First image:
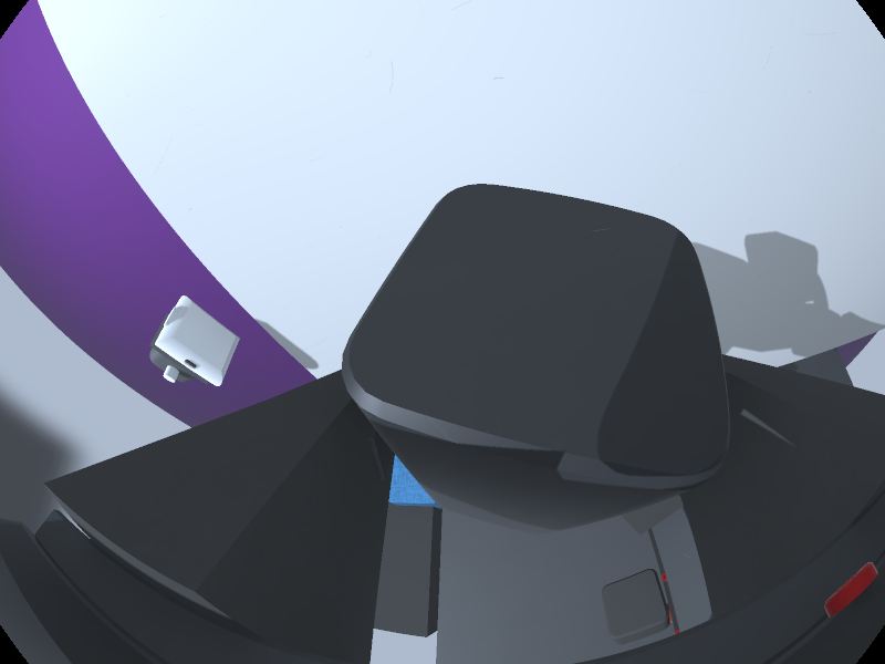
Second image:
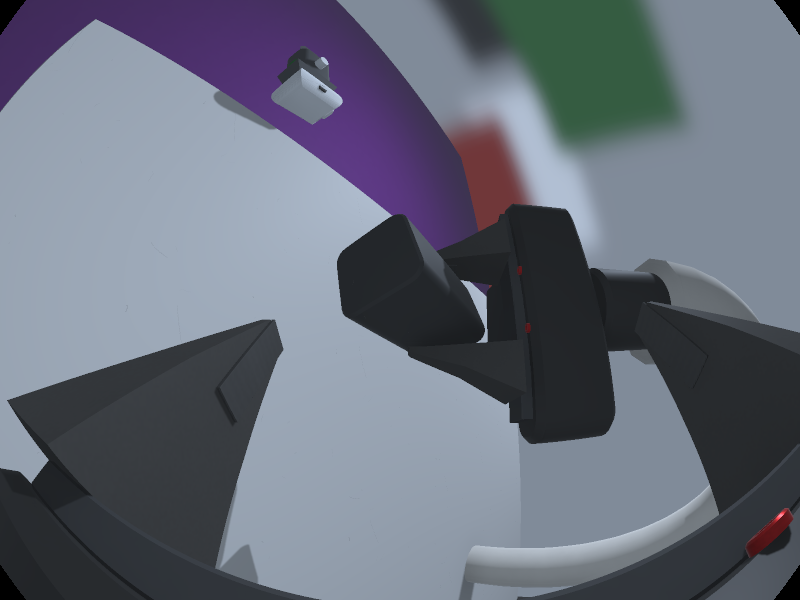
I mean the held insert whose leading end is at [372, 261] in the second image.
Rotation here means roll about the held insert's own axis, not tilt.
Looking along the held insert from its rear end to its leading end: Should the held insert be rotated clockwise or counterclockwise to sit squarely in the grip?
counterclockwise
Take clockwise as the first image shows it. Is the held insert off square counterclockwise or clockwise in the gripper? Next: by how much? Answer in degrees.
clockwise, 19 deg
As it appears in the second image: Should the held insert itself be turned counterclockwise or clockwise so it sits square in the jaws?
clockwise
